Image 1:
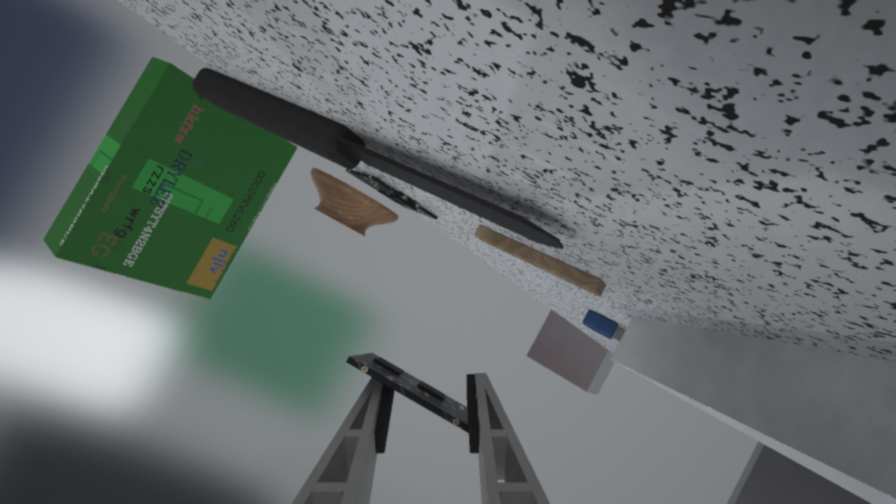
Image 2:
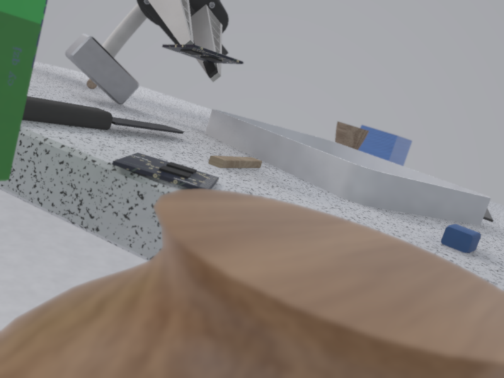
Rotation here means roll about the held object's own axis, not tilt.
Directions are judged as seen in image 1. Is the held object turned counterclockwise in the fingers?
no

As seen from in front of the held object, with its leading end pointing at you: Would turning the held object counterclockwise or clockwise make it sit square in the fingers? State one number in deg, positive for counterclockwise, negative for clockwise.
-29

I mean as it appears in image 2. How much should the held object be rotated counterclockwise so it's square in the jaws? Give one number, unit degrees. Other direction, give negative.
-29

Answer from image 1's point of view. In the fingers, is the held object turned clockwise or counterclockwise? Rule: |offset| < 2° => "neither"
clockwise
